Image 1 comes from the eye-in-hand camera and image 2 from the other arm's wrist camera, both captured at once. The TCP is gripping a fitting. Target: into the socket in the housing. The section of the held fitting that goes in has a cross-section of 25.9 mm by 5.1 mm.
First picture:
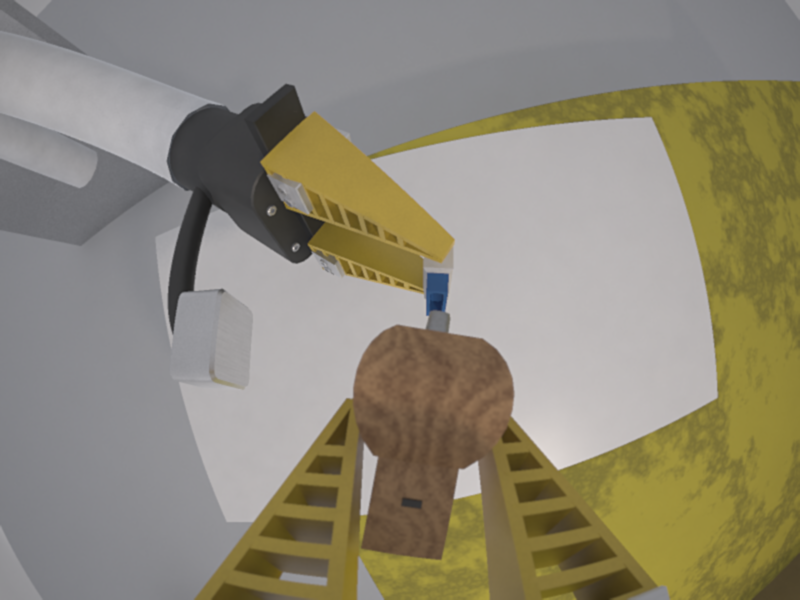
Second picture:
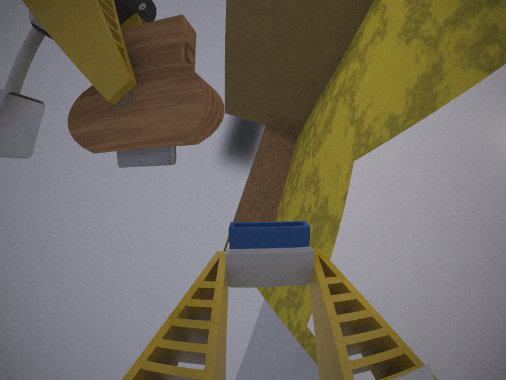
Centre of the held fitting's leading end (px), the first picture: (435, 326)
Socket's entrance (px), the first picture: (436, 305)
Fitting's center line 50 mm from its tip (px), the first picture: (403, 516)
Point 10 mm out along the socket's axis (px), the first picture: (435, 328)
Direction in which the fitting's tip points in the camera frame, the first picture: [0.17, -0.92, 0.34]
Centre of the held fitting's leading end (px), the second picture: (145, 165)
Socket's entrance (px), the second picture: (269, 224)
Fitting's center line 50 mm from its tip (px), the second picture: (146, 41)
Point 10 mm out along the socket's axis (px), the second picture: (269, 197)
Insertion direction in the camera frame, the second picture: [0.01, 0.99, 0.12]
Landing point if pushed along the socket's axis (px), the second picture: (149, 224)
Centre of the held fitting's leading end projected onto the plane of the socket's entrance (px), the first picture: (438, 249)

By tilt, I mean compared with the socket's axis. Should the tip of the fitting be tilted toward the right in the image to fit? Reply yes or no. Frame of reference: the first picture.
no

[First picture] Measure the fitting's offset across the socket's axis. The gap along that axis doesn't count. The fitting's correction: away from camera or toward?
Away from the camera.

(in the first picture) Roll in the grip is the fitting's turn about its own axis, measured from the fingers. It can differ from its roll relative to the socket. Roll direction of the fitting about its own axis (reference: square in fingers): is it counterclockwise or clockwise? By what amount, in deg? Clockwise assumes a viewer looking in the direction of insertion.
0 deg

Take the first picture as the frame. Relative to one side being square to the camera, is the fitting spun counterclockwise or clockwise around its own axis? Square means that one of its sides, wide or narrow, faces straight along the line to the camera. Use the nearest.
Clockwise

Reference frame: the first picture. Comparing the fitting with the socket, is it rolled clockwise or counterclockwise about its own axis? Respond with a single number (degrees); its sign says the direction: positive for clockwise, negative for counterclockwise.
+4

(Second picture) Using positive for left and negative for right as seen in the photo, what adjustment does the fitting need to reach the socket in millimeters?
-45 mm
